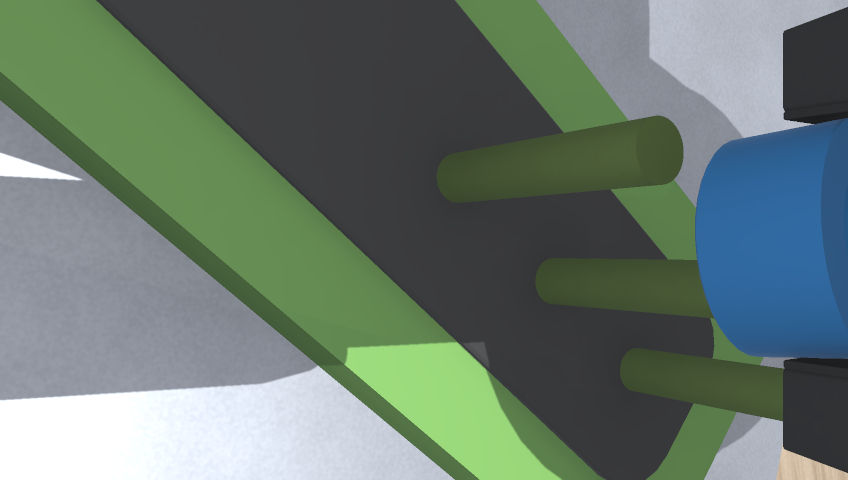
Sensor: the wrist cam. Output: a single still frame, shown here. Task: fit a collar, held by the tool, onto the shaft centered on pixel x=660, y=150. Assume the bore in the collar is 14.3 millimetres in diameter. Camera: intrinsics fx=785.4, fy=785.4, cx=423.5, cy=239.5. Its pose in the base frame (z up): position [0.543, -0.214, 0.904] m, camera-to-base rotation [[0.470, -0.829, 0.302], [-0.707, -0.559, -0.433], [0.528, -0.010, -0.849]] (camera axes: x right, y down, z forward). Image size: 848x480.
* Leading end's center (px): [750, 247]
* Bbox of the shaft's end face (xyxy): [635, 115, 683, 184]
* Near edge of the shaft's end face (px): [636, 150]
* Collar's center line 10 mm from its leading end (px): [843, 239]
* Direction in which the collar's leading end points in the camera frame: [-0.66, 0.09, 0.74]
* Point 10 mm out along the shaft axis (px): [733, 140]
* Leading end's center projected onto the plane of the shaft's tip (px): [696, 247]
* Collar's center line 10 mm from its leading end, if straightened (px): [836, 246]

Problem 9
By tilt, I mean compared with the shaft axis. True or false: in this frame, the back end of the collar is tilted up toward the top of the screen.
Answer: True

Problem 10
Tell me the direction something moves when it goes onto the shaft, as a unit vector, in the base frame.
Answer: [0.00, 0.00, -1.00]

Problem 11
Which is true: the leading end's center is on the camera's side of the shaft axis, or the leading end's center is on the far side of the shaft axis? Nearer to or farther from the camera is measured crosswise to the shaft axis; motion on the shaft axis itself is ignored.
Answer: Far side

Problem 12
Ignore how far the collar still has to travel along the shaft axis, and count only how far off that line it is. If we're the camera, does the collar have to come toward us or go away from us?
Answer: toward us

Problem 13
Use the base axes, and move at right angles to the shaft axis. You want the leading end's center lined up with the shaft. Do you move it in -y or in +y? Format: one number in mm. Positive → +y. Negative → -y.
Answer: 11.6

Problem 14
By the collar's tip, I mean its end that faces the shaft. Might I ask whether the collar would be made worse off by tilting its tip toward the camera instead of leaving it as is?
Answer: Yes

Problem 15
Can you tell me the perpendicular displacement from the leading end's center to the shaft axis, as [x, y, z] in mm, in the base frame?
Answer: [6.0, 11.6, 0.0]
